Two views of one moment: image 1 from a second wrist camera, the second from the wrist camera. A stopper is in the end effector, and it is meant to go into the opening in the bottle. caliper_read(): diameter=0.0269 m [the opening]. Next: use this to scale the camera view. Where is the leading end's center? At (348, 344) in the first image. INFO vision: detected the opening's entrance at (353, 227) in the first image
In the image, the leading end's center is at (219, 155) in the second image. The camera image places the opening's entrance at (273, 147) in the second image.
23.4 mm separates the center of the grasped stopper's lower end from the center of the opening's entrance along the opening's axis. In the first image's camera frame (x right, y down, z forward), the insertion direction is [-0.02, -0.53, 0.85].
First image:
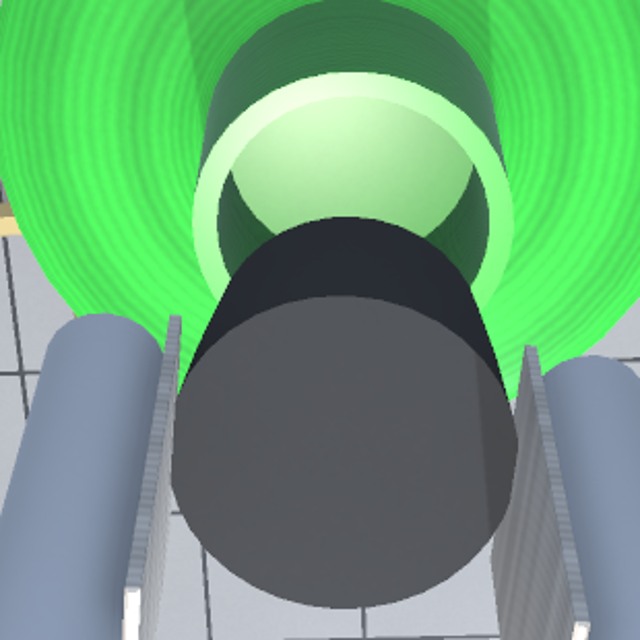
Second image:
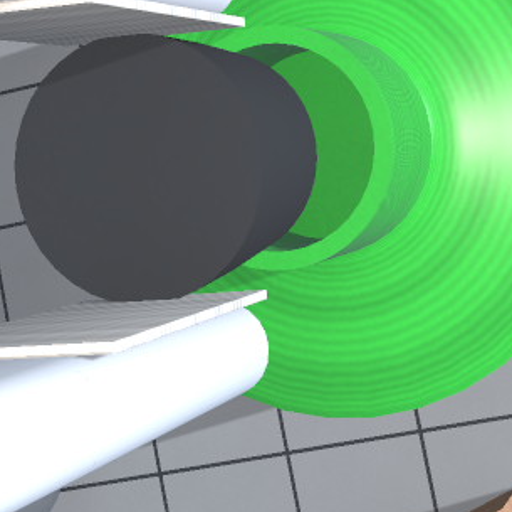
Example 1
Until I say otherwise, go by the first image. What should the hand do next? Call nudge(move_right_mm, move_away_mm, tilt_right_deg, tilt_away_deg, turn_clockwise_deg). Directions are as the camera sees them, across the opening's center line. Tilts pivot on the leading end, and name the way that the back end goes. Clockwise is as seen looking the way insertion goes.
nudge(0.6, -0.9, 2, 3, 0)

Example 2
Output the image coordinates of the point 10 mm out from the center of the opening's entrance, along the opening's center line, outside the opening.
(354, 270)

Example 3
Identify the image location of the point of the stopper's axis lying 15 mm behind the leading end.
(344, 419)

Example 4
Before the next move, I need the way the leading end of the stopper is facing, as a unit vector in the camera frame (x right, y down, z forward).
[0.01, -0.48, 0.88]

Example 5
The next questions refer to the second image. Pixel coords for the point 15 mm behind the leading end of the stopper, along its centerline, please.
(164, 164)

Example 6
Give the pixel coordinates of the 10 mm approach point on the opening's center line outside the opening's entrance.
(248, 148)

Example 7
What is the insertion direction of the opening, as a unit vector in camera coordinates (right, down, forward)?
[0.27, 0.05, 0.96]

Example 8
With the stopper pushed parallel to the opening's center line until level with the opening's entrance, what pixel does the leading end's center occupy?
(281, 150)

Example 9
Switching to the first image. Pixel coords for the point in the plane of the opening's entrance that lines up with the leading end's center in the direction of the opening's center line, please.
(347, 236)

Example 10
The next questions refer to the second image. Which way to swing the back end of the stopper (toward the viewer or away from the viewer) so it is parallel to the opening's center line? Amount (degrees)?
toward, 2.7 degrees

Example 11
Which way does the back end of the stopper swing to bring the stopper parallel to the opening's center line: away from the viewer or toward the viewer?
toward
